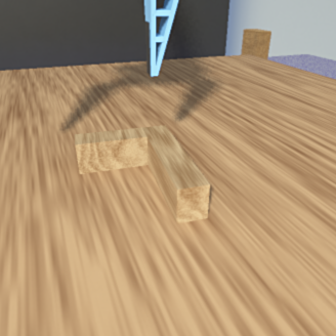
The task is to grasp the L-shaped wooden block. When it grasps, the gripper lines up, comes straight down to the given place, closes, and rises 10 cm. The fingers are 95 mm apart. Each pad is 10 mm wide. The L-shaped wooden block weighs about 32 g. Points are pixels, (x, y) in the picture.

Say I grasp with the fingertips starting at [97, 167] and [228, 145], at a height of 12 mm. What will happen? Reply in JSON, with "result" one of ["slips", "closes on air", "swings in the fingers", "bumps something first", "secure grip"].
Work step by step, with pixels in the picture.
Way in: clear.
The fingers overlap it by 10 mm from their tips.
Width at the pads: 18 mm
Once gripped, the pads press on it head-on.
Weight: about 32 g
Center of mass: [148, 160], 12 mm horizontally from the middle of where it's gripped
The pads can hold that.
Answer: {"result": "secure grip"}
